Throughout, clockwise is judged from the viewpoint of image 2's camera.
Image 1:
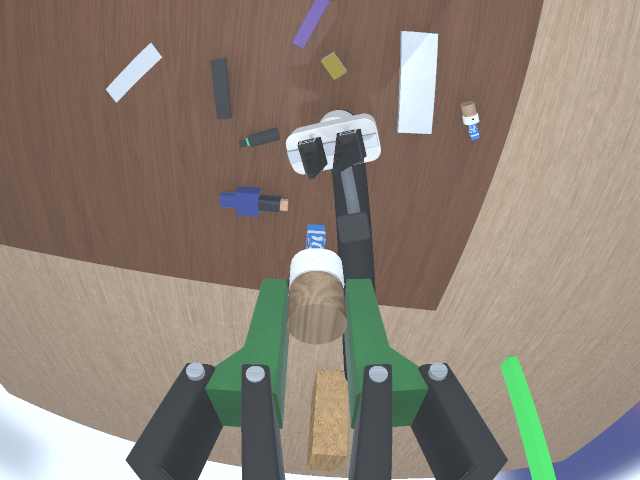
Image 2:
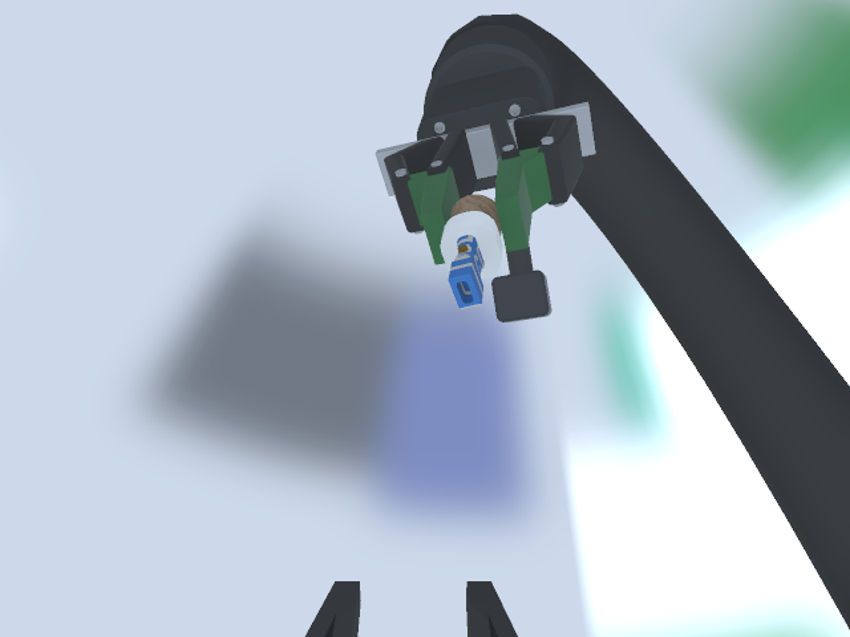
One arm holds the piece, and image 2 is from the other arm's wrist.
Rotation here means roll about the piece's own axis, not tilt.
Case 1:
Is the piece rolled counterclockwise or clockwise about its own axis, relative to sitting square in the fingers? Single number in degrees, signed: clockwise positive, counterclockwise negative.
-5
